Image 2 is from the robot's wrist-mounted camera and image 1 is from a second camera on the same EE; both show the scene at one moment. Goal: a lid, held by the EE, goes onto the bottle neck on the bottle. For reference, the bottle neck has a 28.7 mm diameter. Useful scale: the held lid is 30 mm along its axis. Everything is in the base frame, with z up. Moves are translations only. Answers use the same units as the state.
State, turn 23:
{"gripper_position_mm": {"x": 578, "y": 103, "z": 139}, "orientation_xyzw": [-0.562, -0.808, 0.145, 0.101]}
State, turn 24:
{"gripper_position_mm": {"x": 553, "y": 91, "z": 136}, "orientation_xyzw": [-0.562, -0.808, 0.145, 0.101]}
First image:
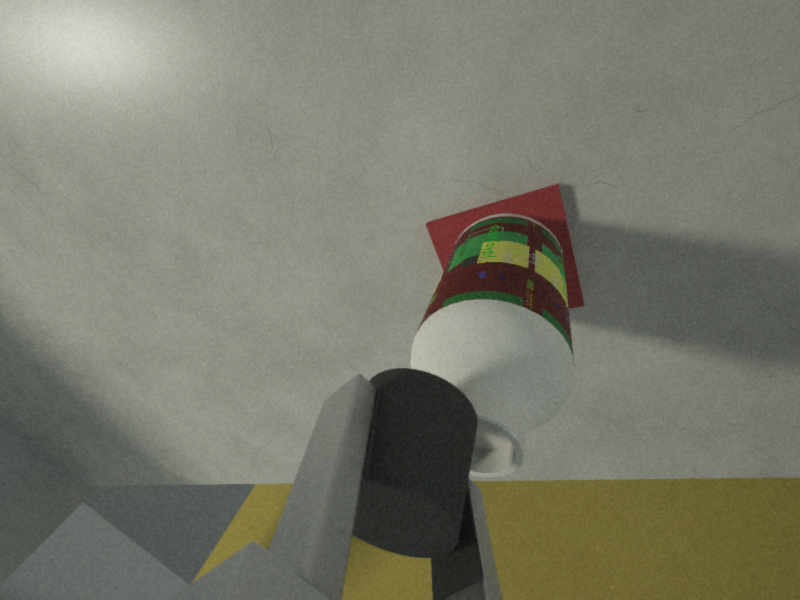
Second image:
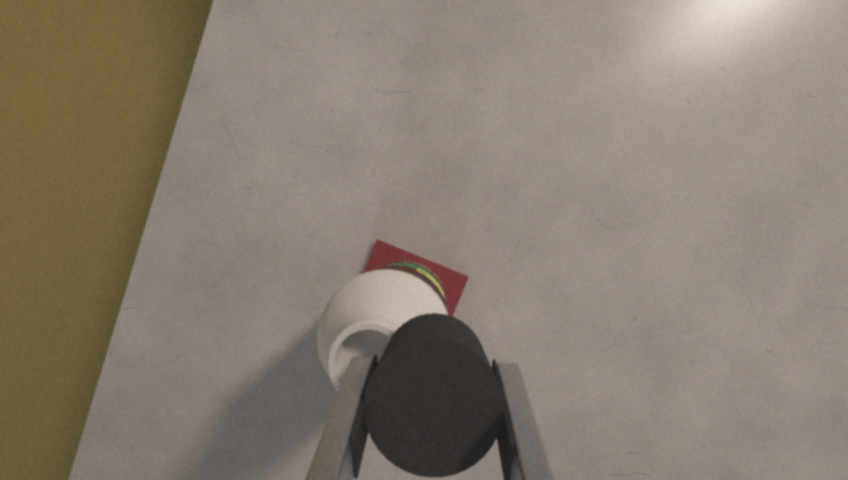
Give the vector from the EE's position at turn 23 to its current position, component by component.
{"x": -25, "y": -12, "z": -3}
